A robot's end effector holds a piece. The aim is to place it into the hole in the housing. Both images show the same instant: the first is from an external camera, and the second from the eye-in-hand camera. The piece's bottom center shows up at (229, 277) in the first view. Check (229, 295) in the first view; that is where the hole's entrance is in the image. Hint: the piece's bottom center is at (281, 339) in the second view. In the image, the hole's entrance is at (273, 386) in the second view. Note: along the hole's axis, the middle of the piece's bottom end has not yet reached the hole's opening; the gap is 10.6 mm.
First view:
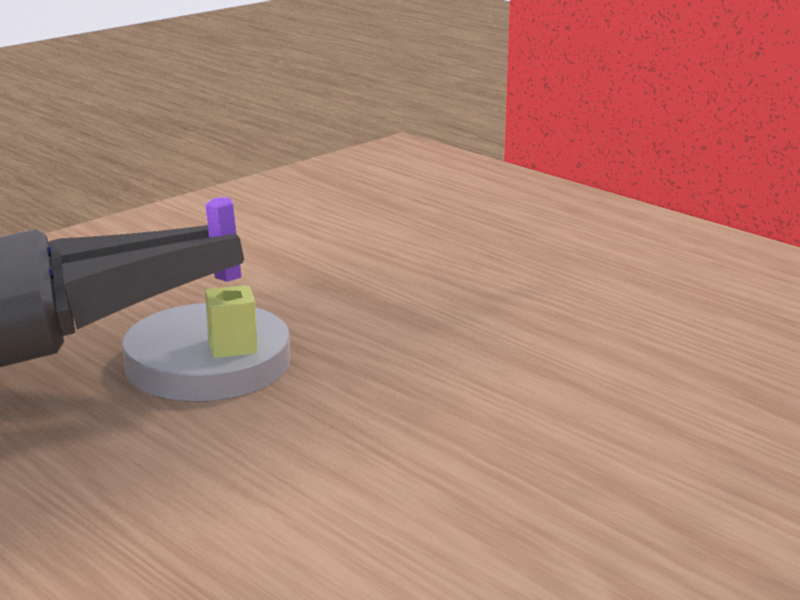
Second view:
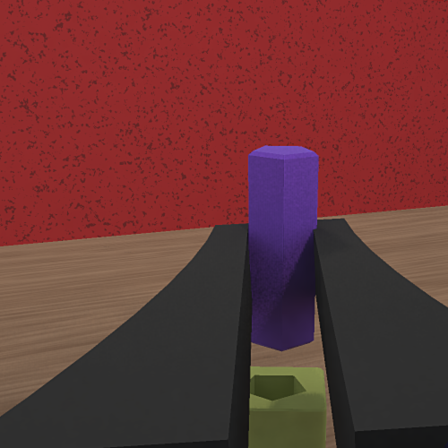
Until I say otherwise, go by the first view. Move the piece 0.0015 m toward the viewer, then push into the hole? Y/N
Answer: No. That move goes the wrong way. Swing the piece's tail end 3 deg to the right, pivoting on its bottom. Turn it 2 deg clockwise, as seen from its tail end. Shift the piece 0.0015 m away from the viewer. Then slide it straight in.
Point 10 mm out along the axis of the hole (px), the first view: (228, 276)
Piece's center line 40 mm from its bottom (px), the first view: (219, 201)
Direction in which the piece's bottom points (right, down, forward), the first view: [0.06, 0.91, 0.42]
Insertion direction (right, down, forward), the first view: [0.00, 0.91, 0.41]
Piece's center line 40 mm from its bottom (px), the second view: (283, 149)
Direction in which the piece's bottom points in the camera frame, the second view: [-0.02, 0.96, 0.28]
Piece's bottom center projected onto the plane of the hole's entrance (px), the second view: (280, 386)
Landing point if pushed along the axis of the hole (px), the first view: (230, 296)
